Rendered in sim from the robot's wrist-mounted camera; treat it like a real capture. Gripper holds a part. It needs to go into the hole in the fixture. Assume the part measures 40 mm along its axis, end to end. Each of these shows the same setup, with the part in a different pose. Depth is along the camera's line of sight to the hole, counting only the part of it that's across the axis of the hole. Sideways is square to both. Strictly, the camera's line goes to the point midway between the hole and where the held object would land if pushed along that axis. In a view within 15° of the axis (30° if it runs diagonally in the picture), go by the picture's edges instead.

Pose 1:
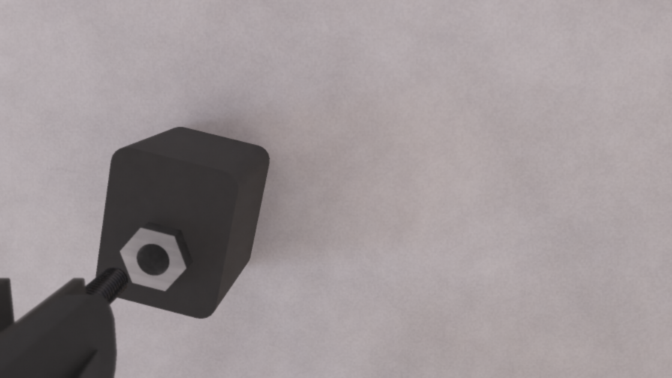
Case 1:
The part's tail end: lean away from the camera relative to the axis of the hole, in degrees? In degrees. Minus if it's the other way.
-7
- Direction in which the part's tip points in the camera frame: [0.00, -0.18, 0.98]

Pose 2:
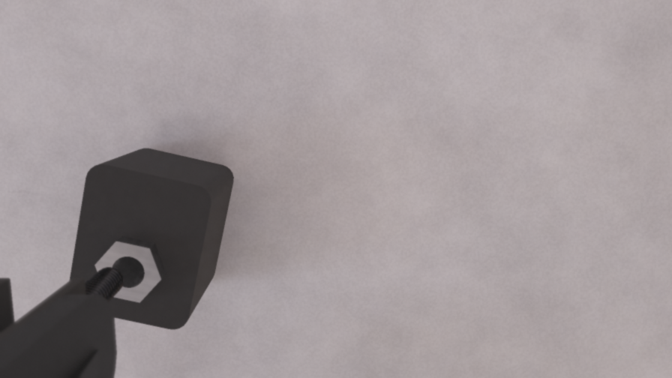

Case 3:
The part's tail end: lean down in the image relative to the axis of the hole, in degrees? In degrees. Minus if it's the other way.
0

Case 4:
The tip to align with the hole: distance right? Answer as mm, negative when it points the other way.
0
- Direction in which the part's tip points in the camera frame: [-0.03, -0.18, 0.98]

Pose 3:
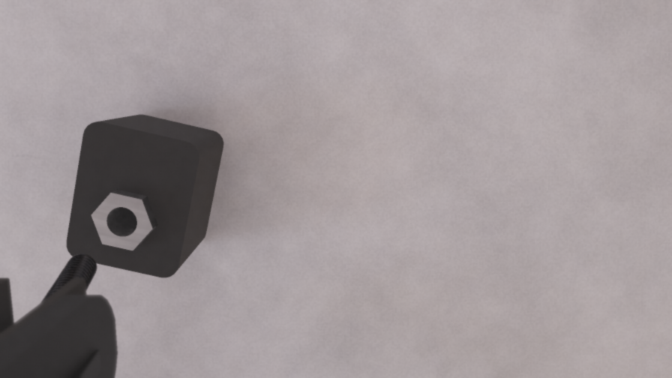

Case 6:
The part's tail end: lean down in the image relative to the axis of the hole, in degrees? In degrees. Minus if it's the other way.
6

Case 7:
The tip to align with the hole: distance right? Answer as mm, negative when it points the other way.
0
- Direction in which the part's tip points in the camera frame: [-0.16, -0.28, 0.95]

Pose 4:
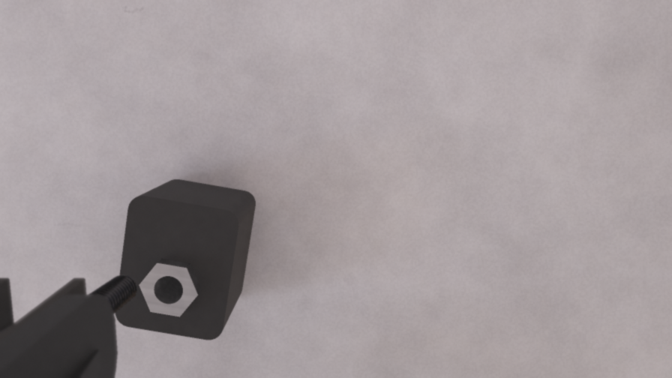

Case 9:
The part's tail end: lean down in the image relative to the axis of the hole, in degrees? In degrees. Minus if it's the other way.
-2

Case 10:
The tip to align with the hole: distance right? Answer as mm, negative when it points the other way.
1
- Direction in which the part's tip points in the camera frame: [0.05, -0.12, 0.99]

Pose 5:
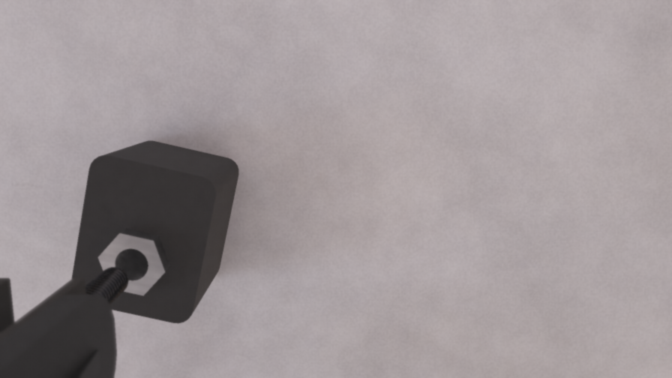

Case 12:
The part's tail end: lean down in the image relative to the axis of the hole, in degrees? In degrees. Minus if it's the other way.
0

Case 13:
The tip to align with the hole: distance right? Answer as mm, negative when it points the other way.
0
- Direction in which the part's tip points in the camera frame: [0.00, -0.18, 0.98]

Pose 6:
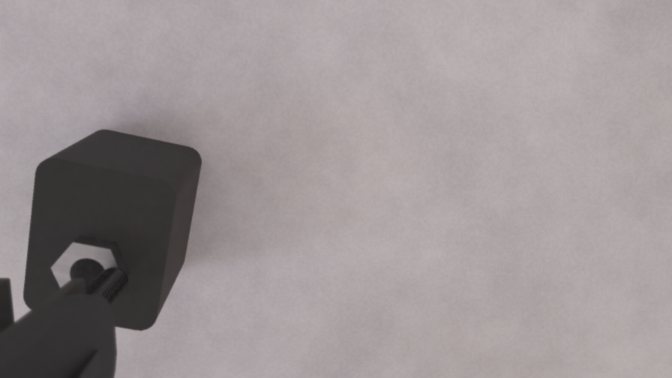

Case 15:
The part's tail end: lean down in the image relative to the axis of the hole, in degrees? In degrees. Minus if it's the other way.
-6

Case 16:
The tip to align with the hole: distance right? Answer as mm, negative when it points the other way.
-6
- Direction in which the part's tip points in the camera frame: [0.00, -0.18, 0.98]
